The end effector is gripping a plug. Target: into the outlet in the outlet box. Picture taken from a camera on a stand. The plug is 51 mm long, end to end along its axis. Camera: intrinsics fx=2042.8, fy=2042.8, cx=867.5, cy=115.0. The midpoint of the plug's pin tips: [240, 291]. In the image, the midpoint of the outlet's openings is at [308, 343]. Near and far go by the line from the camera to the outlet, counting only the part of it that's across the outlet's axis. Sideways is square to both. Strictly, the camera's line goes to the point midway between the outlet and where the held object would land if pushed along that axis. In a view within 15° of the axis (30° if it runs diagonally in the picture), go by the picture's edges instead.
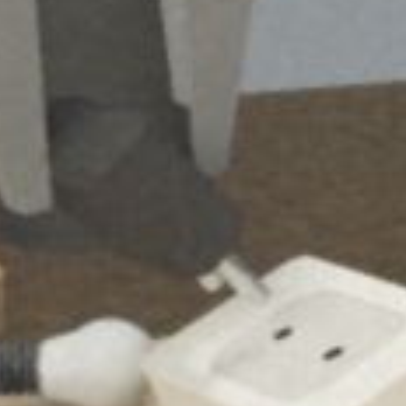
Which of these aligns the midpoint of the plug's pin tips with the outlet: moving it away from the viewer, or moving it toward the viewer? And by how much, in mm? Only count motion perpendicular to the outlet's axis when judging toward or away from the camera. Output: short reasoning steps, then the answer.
Tip at [240, 291], outlet at [308, 343]
Gap along the axis ≈ 9.3 mm
Pushed straight in, it lands at [258, 328]
Its miss has a component of 34.1 px away from the viewer
Scale that way ≈ 2.14 px/mm
Offset = 34.1 / 2.14 = 15.9 mm
So: Toward, 15.9 mm
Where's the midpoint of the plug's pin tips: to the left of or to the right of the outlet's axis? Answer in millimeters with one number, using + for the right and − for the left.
-7.5
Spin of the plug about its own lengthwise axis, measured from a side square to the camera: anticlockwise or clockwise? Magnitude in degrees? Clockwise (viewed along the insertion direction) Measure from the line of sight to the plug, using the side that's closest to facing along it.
Anticlockwise, 11°
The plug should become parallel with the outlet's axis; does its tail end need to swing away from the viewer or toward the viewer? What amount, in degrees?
Away, 8°
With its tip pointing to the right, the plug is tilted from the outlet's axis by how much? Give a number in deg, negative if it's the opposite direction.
+18
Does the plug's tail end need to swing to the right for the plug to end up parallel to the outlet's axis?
Yes
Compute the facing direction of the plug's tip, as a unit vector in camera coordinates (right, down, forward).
[0.46, 0.65, 0.61]
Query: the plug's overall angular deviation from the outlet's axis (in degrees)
20°
